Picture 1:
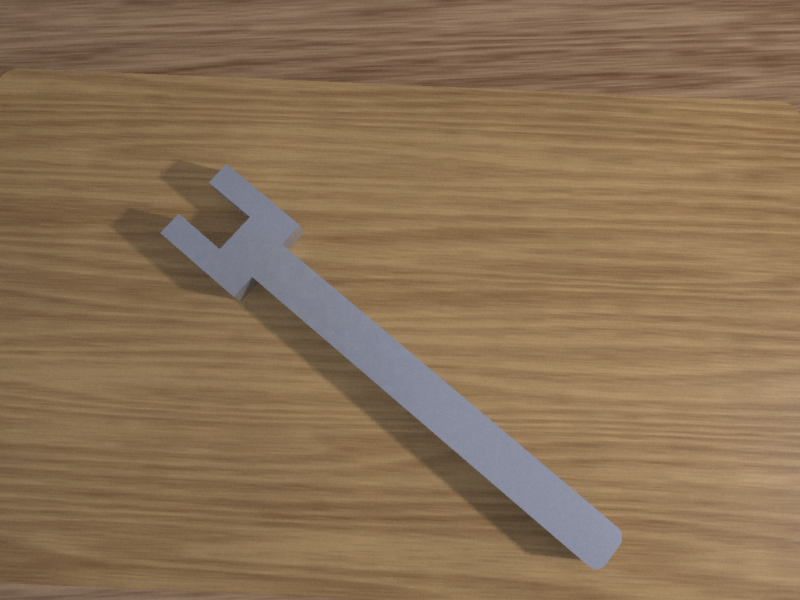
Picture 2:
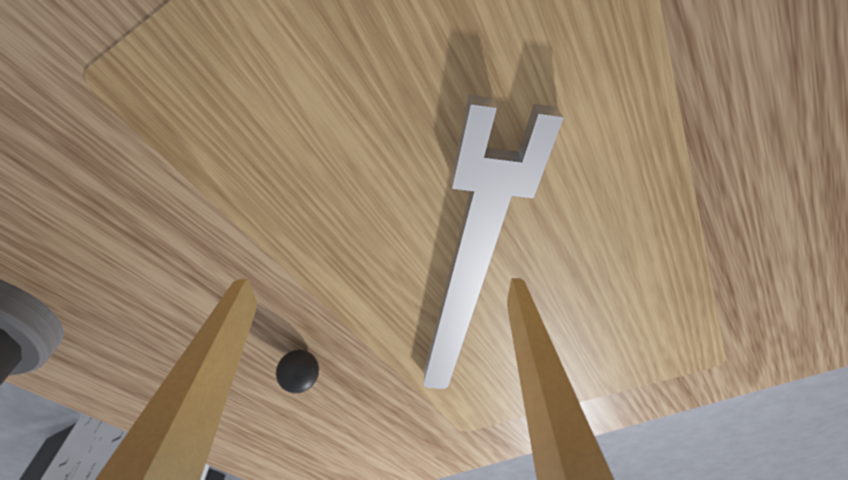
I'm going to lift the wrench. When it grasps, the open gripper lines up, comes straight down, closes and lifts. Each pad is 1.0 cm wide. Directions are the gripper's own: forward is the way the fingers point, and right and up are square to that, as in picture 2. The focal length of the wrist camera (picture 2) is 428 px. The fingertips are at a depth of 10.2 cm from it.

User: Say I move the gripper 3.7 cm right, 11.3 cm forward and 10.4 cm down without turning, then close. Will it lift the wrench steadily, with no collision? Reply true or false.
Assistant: true

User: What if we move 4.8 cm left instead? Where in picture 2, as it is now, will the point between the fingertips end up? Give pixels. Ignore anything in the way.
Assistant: (177, 291)

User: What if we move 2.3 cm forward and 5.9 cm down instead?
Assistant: (396, 353)

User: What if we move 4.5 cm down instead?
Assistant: (390, 390)

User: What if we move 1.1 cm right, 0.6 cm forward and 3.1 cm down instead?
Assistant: (427, 347)

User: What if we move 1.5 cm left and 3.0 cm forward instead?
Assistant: (336, 214)

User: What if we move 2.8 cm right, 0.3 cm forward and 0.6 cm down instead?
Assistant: (495, 297)

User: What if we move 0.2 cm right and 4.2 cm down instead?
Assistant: (397, 384)

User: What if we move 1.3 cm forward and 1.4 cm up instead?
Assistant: (381, 211)
